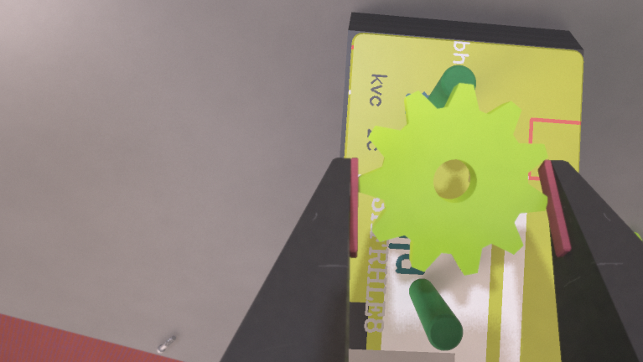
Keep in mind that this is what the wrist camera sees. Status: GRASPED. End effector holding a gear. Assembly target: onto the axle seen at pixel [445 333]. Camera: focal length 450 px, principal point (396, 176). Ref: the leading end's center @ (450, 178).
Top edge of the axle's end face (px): (445, 317)
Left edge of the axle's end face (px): (430, 333)
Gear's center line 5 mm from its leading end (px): (453, 180)
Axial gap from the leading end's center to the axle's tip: 4.0 mm
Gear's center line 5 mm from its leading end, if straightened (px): (453, 177)
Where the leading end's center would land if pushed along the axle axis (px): (447, 179)

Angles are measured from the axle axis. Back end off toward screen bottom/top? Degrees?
Toward screen bottom, 7°

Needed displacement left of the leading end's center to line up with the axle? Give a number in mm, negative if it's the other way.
0.6

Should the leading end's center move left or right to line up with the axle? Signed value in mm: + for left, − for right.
0.6

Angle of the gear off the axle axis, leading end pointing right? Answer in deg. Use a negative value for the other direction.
1

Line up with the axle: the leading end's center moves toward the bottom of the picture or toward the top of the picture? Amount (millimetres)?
Down, 41.6 mm

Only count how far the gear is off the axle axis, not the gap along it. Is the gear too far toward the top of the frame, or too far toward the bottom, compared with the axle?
Too far toward the top
